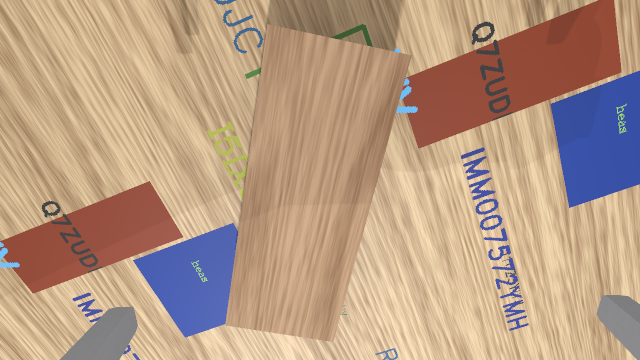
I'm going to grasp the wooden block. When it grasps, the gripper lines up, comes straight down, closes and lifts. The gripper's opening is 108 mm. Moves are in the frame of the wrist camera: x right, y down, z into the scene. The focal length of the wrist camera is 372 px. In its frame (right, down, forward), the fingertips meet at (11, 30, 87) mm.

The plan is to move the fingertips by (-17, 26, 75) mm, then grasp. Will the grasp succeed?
No.
